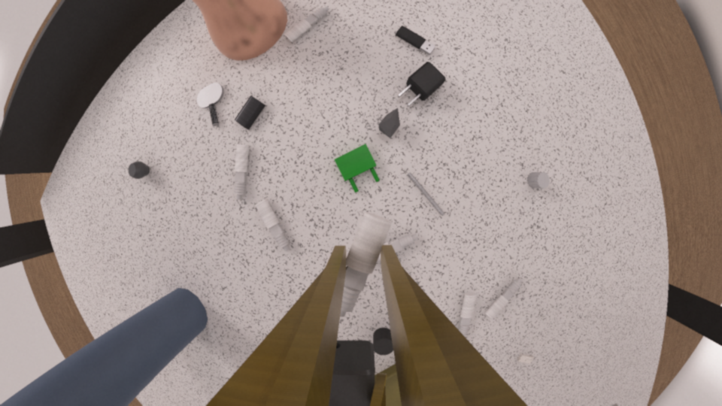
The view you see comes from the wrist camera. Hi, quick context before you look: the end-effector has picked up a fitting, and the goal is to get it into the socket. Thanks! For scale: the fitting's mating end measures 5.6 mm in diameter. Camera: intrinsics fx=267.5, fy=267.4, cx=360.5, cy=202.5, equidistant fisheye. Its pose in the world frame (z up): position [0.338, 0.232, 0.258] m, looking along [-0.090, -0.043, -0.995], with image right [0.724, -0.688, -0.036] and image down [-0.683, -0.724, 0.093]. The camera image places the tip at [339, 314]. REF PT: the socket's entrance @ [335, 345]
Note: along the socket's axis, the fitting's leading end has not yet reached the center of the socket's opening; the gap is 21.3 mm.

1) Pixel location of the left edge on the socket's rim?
[330, 345]
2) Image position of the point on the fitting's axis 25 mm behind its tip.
[356, 274]
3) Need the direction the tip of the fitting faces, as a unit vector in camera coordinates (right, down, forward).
[-0.35, 0.93, 0.11]
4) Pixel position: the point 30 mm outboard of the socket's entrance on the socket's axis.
[332, 300]
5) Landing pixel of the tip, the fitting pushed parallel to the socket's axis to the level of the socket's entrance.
[341, 344]
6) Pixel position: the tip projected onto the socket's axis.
[333, 314]
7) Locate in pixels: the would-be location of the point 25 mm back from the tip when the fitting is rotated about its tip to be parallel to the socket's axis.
[337, 271]
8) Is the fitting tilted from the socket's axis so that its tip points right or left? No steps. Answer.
left
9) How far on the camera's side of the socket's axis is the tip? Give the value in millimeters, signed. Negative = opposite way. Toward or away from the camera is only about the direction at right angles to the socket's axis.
-0.3
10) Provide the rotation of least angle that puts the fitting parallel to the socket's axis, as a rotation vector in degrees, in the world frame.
[1, -2, 21]
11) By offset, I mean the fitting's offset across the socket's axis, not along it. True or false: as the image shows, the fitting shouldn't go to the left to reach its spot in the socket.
False
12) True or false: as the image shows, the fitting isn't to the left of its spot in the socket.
True
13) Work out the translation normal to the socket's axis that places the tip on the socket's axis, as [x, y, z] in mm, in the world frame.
[-2.7, 2.4, 0.8]
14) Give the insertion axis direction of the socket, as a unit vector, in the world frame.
[-0.68, -0.73, -0.05]
